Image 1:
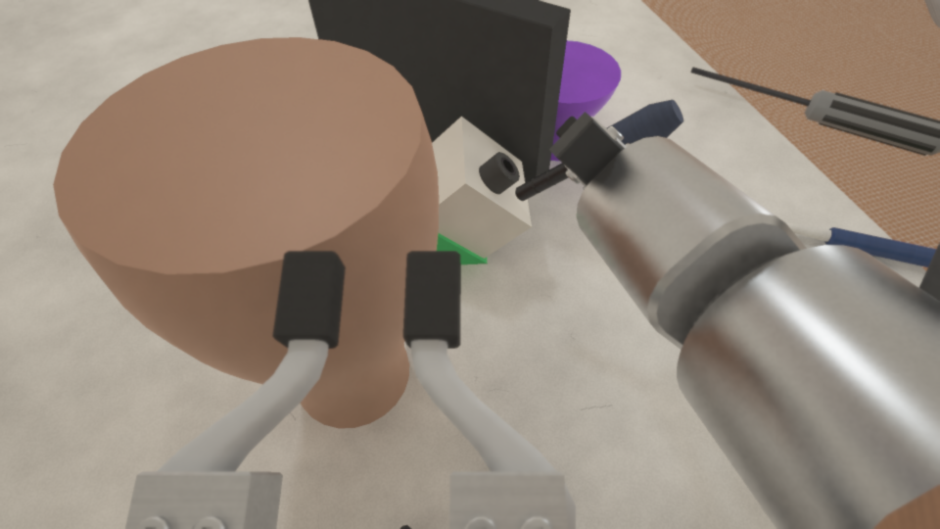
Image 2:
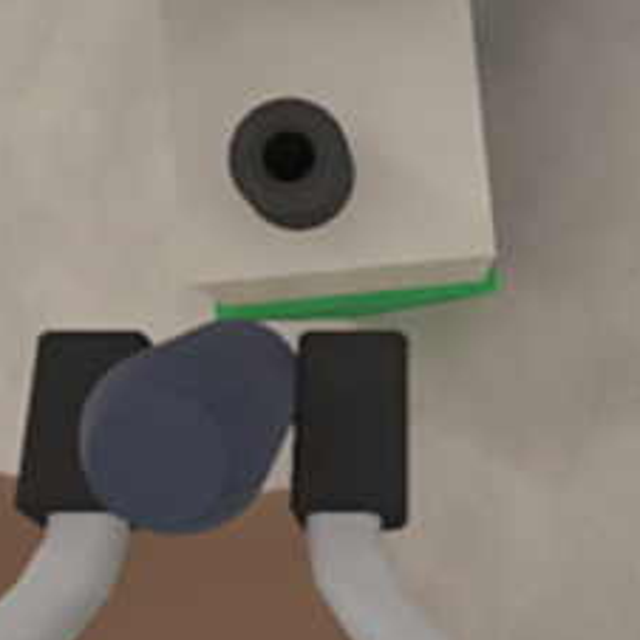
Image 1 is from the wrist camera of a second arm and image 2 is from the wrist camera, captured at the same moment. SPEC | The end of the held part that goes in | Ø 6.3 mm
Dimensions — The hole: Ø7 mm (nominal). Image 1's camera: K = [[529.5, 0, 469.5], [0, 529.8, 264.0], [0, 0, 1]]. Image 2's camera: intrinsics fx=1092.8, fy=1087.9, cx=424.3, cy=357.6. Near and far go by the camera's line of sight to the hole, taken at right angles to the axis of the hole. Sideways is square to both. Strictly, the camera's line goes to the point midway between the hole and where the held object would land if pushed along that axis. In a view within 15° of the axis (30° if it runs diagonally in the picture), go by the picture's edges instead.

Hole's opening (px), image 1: x=508, y=166
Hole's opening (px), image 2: x=288, y=156
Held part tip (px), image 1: x=518, y=195
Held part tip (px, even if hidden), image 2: x=265, y=355
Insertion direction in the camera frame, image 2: [0.00, 0.04, 1.00]
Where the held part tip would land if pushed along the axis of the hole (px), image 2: x=272, y=357

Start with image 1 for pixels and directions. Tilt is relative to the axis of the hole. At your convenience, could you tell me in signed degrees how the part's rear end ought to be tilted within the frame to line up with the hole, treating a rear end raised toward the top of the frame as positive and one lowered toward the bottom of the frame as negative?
+7°
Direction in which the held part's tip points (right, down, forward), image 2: [-0.05, -0.10, 0.99]
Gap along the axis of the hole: 6.5 mm
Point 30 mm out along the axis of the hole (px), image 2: x=251, y=90
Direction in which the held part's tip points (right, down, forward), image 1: [-0.72, 0.33, 0.62]
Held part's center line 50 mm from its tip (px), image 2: x=202, y=416

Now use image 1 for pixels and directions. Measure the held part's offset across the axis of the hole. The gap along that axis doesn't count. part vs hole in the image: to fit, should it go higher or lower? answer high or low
high

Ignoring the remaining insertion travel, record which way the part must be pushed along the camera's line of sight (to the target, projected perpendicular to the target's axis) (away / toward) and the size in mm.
Away, 23.1 mm

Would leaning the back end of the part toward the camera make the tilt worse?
Yes

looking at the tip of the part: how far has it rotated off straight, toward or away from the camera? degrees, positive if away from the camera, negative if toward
+5°
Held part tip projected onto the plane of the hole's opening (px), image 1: x=506, y=203
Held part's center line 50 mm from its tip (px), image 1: x=628, y=137
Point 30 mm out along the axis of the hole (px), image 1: x=560, y=125

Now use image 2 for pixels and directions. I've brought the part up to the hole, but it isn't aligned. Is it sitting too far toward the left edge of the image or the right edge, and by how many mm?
The left edge, 1.8 mm

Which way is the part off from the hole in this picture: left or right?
left
